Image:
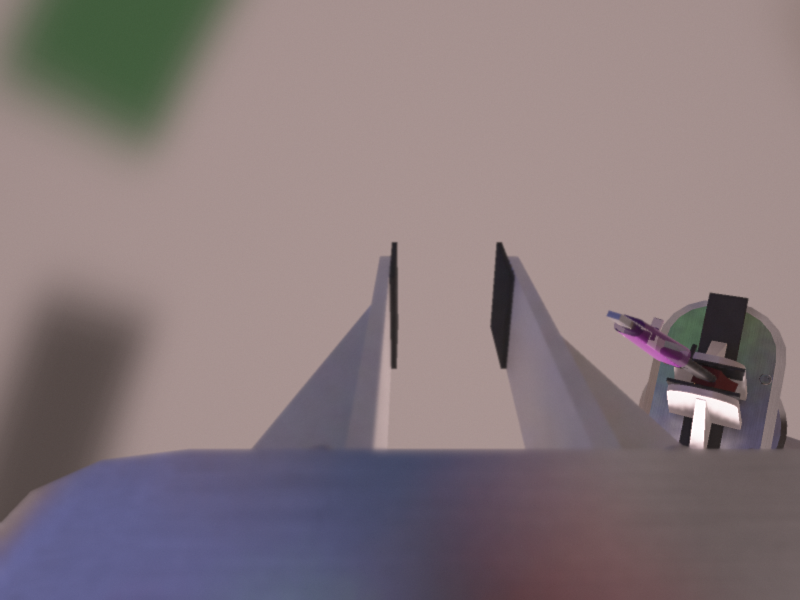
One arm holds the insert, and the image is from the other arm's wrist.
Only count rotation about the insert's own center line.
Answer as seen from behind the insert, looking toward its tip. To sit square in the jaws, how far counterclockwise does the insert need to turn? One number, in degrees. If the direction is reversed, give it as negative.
-11
